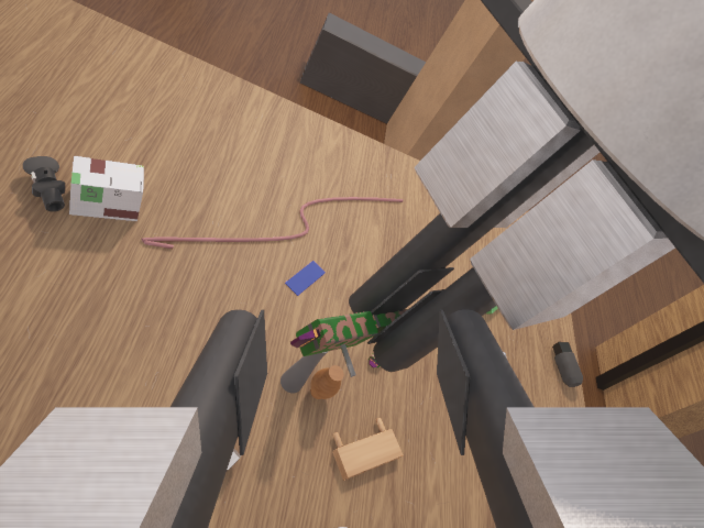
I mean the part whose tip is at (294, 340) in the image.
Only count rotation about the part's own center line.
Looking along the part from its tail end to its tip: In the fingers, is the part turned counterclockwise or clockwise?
Counterclockwise
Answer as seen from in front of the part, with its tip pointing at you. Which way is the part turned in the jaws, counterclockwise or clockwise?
Clockwise
